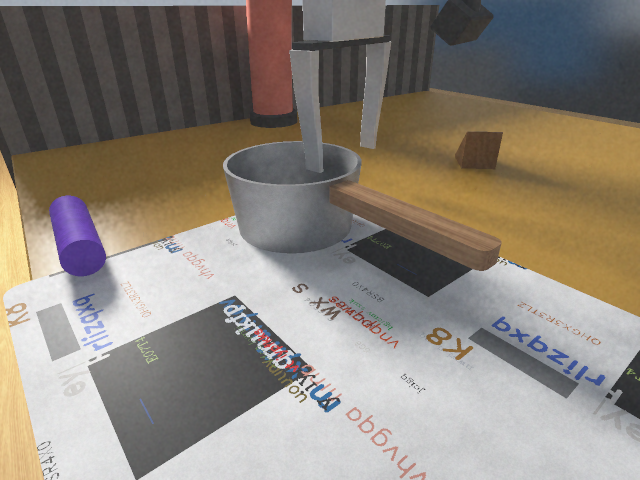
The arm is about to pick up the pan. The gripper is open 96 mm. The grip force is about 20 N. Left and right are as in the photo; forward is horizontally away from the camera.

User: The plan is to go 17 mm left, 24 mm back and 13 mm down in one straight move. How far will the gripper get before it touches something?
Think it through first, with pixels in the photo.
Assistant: Path of the gripper's tip: [343, 157] to [328, 176]
Height above the table: 42 mm to 29 mm
Nothing is in the way.
Answer: All the way
